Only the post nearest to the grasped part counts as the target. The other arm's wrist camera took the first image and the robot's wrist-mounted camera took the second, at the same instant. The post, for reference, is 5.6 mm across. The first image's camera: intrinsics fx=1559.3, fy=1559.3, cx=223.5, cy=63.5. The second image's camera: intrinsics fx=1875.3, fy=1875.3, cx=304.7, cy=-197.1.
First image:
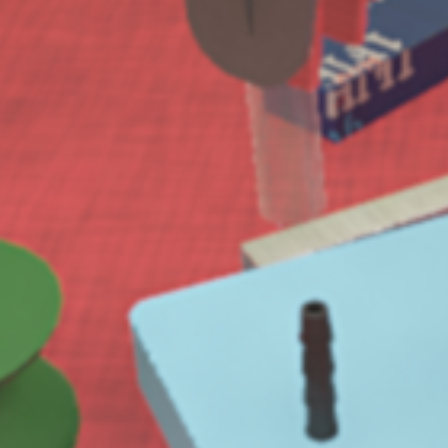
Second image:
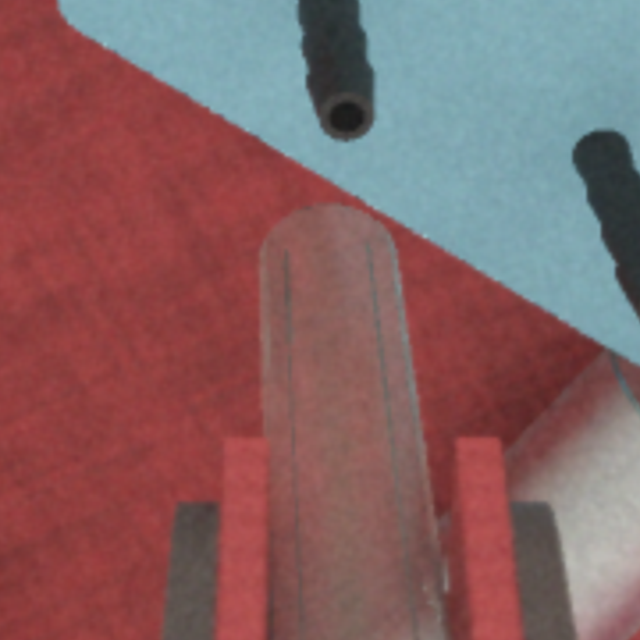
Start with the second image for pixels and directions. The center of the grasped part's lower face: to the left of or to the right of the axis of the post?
left

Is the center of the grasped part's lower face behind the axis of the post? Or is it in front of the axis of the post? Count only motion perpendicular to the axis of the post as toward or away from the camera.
in front

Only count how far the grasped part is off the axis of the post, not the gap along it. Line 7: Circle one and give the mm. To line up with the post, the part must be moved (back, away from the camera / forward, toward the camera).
Back, away from the camera, 1.0 mm

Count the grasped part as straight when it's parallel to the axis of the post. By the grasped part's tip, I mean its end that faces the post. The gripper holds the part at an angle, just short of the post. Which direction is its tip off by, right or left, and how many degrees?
Right, 2 degrees

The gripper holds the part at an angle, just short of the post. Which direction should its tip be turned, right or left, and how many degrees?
Left, 2 degrees
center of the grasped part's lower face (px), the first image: (292, 208)
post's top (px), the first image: (314, 308)
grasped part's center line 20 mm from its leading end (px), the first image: (281, 89)
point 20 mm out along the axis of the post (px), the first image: (307, 197)
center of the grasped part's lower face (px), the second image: (327, 261)
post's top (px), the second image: (346, 117)
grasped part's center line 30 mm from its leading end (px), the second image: (355, 591)
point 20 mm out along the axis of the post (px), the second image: (372, 268)
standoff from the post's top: 19.8 mm
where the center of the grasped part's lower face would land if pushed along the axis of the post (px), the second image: (307, 111)
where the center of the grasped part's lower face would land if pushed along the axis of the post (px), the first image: (300, 318)

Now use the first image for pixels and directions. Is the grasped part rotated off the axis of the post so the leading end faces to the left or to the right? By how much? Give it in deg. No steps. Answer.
right, 1°
